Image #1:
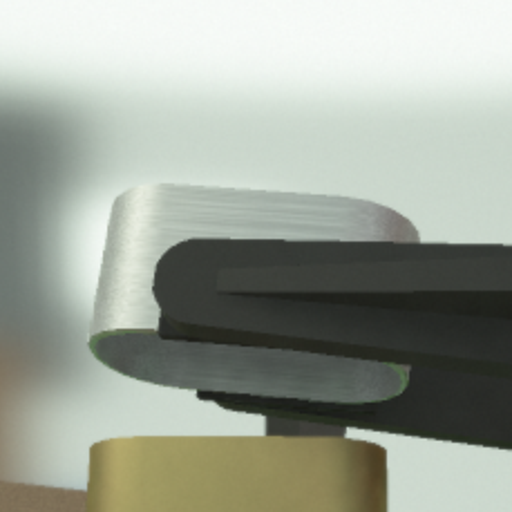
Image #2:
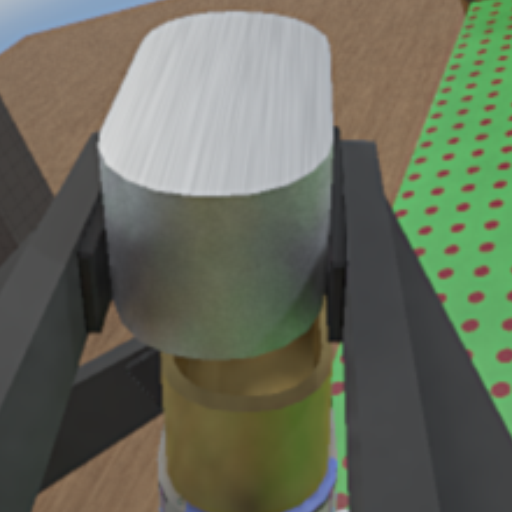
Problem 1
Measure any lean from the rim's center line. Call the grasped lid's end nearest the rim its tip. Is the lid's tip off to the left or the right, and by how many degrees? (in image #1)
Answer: The left, 6.0°
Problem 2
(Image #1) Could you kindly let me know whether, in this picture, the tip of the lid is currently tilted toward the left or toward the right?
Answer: The tip is tilted toward the left.
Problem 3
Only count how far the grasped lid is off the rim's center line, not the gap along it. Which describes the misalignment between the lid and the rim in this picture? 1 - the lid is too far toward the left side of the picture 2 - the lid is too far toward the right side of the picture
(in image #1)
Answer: 2
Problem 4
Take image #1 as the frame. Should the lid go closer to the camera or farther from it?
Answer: Farther
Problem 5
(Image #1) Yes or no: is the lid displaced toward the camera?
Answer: Yes
